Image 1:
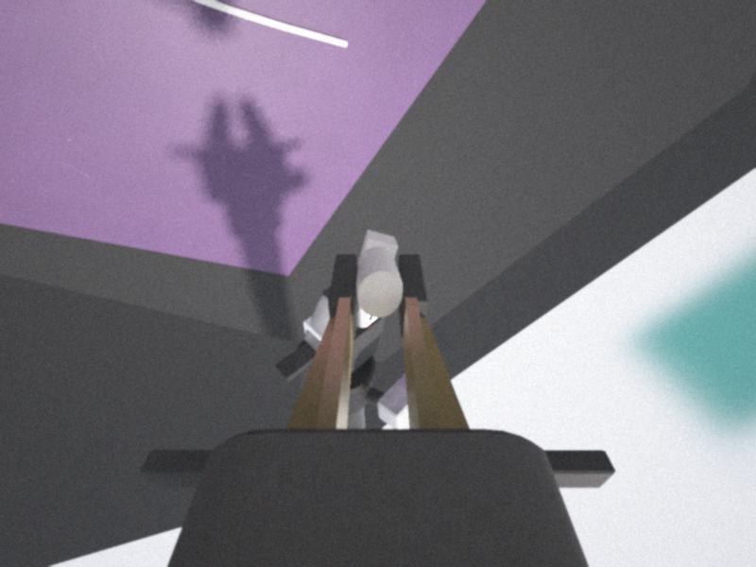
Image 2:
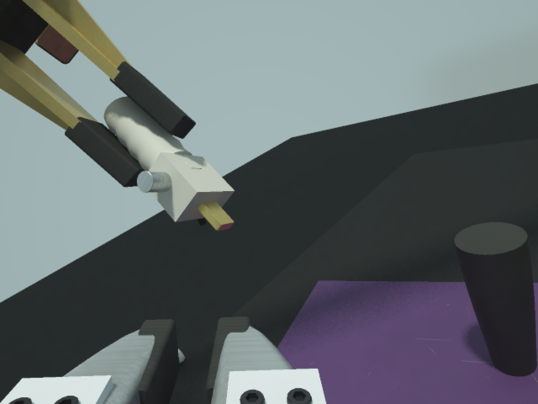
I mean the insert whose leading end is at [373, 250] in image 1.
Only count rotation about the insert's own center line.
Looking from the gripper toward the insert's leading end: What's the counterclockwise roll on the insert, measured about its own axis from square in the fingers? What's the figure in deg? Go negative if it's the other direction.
-15
